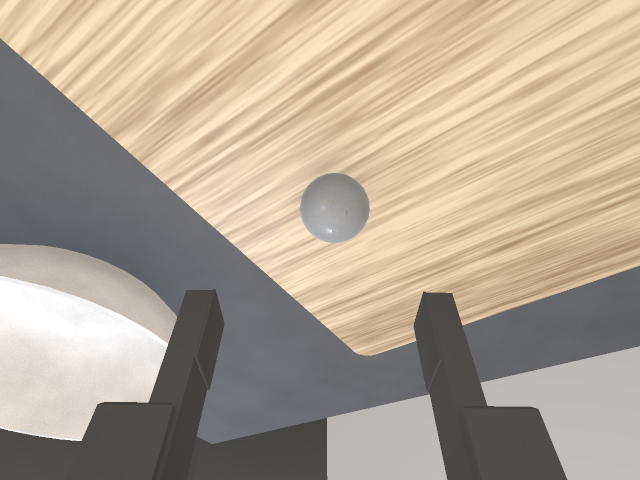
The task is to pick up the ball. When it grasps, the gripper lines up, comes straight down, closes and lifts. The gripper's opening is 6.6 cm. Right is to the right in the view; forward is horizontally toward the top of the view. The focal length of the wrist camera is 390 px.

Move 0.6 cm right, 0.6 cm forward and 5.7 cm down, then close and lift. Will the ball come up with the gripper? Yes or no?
Yes
